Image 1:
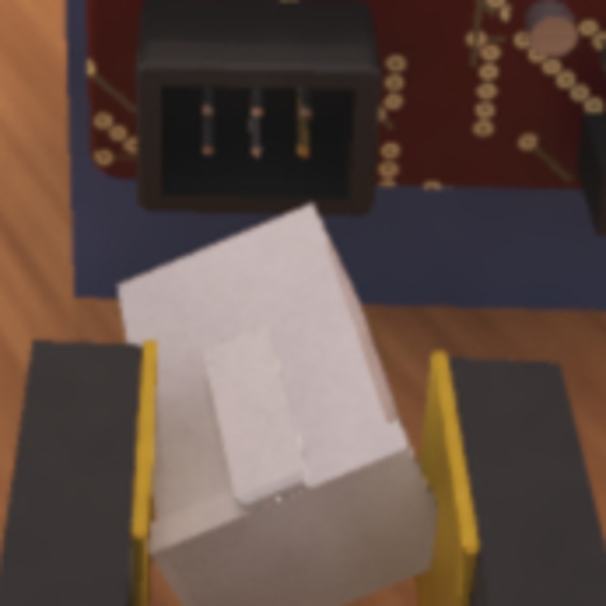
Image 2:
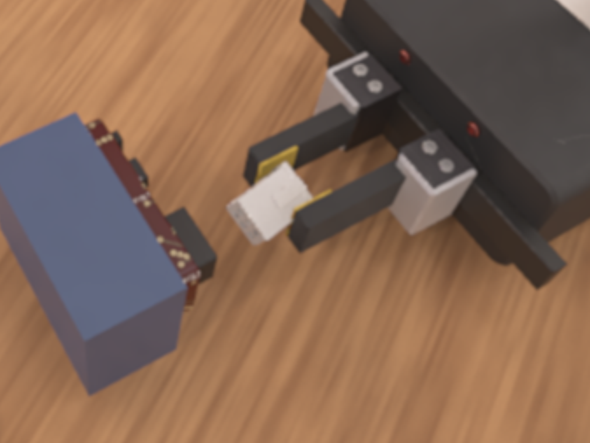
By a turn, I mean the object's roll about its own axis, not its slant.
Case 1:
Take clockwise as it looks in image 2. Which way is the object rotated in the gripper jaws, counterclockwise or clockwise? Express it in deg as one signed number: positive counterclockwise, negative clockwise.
-23

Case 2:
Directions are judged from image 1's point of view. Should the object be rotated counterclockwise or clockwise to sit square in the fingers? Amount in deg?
23° clockwise

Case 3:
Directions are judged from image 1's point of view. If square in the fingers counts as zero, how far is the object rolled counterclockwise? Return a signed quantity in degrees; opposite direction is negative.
+23

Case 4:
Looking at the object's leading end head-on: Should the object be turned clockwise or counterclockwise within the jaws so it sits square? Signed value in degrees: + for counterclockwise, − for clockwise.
+23
